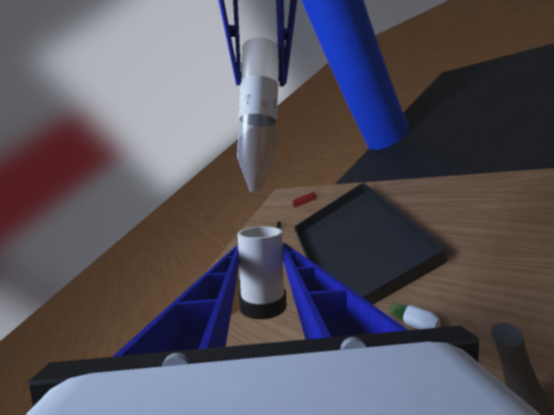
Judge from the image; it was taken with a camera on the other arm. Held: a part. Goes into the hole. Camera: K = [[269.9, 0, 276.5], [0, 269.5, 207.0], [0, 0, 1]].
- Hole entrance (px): (260, 231)
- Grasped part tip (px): (254, 192)
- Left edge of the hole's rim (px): (240, 233)
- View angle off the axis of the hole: 75 deg
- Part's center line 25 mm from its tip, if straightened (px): (252, 147)
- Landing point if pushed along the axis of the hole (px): (256, 231)

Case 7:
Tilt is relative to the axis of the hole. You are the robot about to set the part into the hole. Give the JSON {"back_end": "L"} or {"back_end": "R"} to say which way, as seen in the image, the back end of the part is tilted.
{"back_end": "R"}

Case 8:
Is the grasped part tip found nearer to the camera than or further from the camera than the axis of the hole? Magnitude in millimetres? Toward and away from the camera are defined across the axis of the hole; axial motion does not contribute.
Can't tell exactly from this view: probably between 7.0 mm nearer and 3.0 mm further. A closer look or another angle would help.

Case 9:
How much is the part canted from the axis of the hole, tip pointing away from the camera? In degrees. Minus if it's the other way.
-10

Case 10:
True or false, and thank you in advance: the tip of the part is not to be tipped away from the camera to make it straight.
False
